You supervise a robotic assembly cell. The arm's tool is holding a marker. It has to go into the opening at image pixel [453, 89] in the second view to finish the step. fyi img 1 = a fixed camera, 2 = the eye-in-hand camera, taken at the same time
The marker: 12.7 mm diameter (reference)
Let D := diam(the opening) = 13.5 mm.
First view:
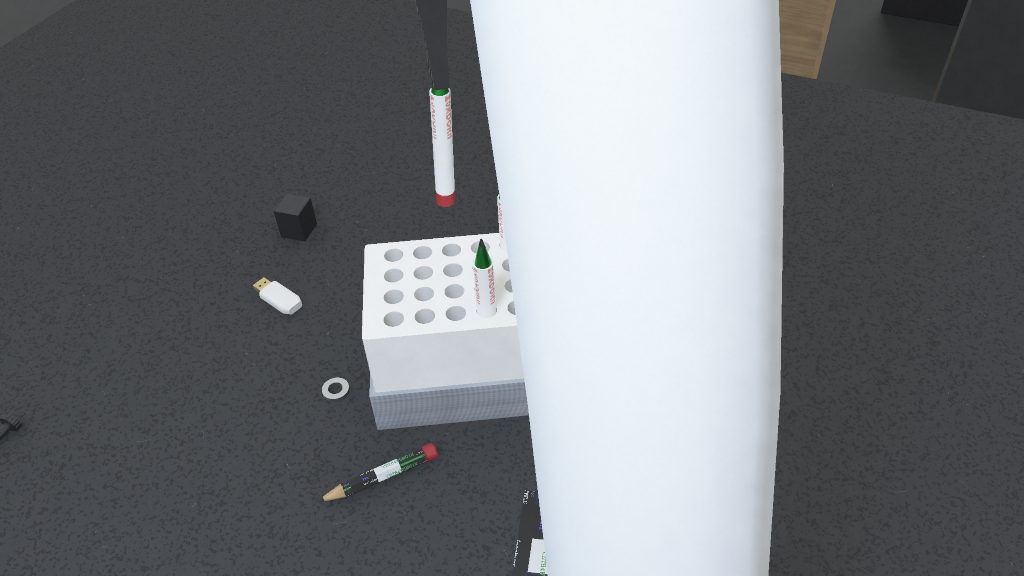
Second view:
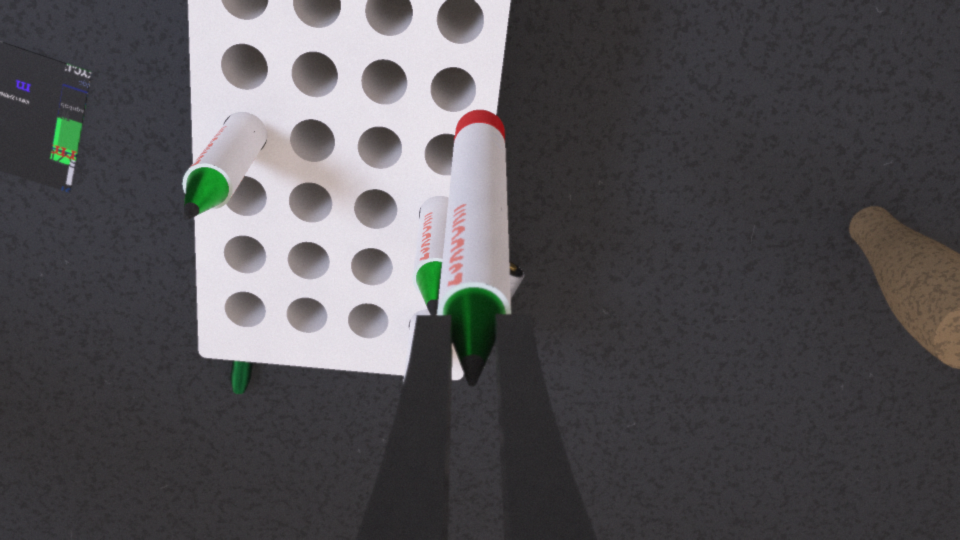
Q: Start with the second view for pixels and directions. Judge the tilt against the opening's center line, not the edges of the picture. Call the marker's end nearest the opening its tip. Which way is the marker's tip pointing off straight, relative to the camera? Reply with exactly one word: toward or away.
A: toward

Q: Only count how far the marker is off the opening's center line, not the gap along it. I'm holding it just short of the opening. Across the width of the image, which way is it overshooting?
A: To the right.
